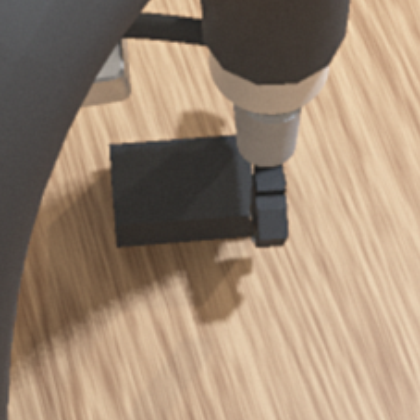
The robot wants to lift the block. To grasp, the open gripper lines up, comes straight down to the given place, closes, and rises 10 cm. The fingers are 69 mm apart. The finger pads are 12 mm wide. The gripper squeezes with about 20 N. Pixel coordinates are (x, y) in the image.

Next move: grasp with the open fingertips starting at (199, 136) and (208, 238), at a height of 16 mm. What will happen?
It's held firmly, and lifts cleanly.
